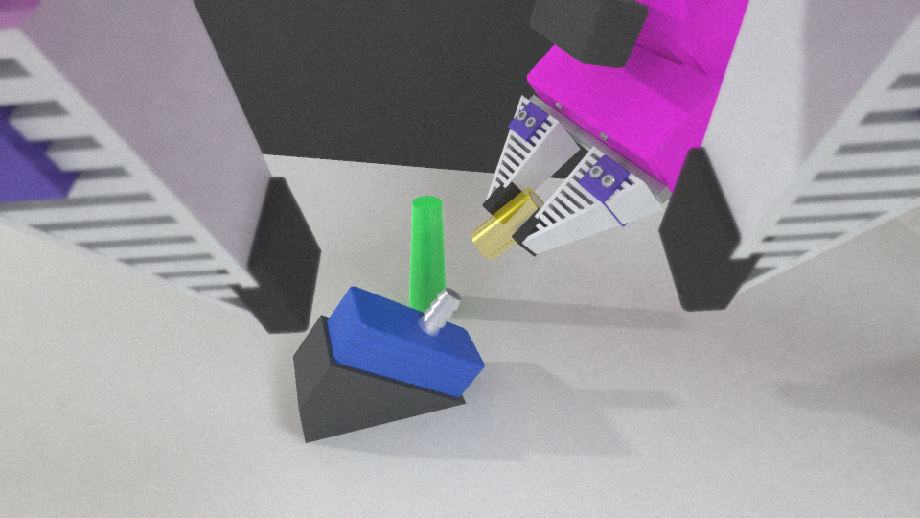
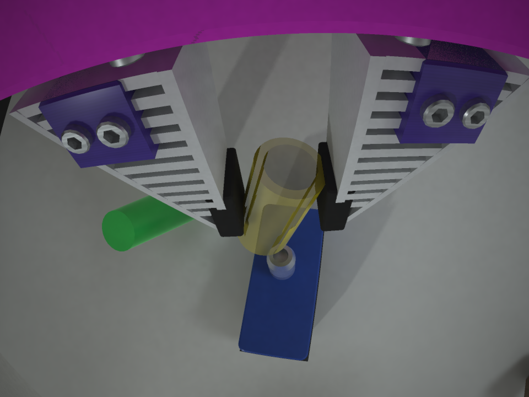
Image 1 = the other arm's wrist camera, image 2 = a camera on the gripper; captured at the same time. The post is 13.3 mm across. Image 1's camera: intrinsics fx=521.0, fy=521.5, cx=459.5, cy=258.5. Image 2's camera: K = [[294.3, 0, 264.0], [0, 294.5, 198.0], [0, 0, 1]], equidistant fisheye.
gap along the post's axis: 29.3 mm
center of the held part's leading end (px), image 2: x=263, y=230
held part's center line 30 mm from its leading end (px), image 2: x=284, y=182
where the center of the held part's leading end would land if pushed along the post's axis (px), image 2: x=268, y=253
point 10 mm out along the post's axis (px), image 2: x=279, y=248
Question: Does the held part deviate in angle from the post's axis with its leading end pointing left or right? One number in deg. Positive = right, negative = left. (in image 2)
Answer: -16
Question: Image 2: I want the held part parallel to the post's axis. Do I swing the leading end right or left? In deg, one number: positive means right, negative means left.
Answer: +16
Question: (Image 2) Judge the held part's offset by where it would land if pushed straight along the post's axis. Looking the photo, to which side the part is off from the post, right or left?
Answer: Left
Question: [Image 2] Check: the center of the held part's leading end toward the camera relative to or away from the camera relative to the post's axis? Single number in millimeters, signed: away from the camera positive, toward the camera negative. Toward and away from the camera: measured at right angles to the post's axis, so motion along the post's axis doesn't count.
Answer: +2.0
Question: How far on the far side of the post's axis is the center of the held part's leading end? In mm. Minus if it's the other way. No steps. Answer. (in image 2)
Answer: +2.0
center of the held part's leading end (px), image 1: x=482, y=245
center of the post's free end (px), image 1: x=453, y=293
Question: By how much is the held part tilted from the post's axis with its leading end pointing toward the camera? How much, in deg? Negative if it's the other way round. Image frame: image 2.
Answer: +3
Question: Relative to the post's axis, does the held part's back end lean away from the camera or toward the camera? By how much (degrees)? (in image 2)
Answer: away, 3 deg
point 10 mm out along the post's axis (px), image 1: x=464, y=279
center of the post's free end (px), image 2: x=280, y=255
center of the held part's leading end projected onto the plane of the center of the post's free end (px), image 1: x=450, y=288
